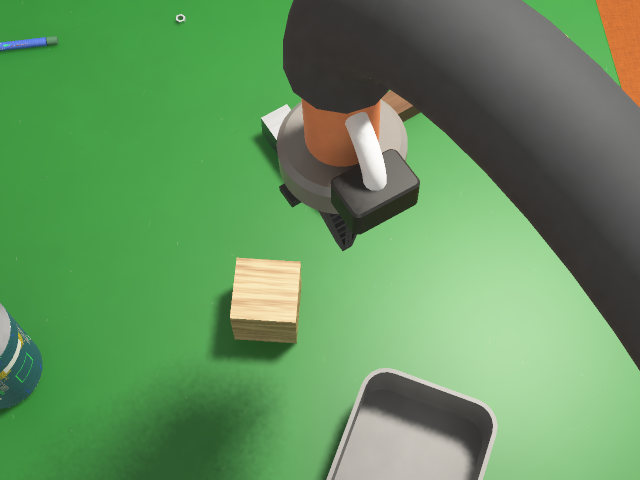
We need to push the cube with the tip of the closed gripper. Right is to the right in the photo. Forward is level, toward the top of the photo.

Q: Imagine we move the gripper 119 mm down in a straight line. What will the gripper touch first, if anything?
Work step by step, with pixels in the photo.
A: Path of the gripper's tip: [344, 244] to [340, 300]
Height above the table: 190 mm to 71 mm
Nothing is in the way.
Answer: Nothing
